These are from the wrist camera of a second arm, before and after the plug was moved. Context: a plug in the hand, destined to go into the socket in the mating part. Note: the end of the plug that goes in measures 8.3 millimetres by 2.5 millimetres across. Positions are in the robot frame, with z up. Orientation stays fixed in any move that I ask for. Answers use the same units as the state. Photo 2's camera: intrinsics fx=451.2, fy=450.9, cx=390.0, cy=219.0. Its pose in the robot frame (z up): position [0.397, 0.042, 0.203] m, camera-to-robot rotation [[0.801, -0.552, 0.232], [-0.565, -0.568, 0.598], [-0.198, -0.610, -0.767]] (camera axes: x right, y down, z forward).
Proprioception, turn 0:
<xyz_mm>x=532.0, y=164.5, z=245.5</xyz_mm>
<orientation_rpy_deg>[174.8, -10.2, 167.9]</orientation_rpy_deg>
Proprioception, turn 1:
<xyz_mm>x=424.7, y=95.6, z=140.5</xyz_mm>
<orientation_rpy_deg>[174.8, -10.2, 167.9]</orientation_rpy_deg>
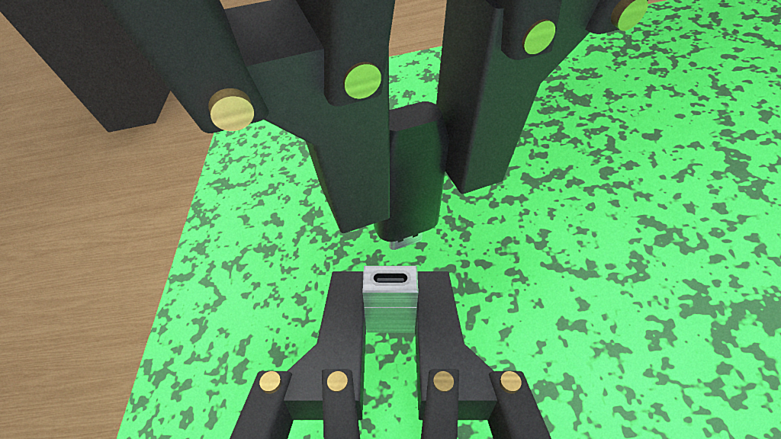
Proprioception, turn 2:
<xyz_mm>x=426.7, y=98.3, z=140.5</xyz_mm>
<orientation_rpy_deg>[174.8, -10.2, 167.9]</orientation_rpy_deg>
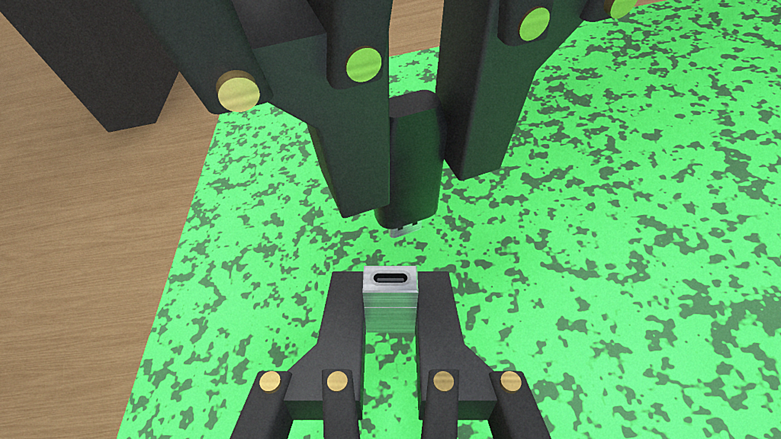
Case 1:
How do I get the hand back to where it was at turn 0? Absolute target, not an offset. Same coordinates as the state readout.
x=532.0, y=164.5, z=245.5
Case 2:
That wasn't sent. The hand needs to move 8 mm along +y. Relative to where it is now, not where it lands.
x=0.0, y=8.0, z=0.0
